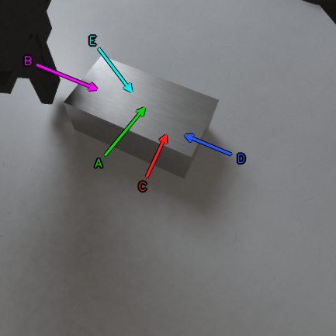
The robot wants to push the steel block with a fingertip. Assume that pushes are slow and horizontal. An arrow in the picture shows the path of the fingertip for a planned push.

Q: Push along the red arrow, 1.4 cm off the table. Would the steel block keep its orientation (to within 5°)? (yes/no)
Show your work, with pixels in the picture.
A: The push goes from (147, 176) to (165, 135).
In the picture, it goes mostly up.
The center of mass is at (141, 115).
The push's line passes right of the center of mass.
Pushing up, right of the center of mass, turns it counterclockwise.
Answer: no
